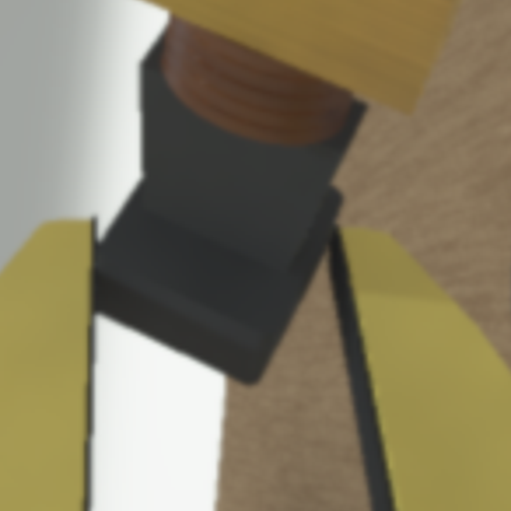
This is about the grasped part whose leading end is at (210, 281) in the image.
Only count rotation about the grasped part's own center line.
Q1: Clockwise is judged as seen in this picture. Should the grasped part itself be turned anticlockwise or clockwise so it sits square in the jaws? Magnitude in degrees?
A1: 27° anticlockwise
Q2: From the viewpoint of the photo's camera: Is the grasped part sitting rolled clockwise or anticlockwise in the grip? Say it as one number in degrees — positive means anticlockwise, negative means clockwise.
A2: -27
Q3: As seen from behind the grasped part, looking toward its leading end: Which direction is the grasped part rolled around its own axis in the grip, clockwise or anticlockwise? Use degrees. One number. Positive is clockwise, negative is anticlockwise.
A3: 27
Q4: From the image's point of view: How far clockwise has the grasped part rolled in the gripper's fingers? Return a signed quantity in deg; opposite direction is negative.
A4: 27
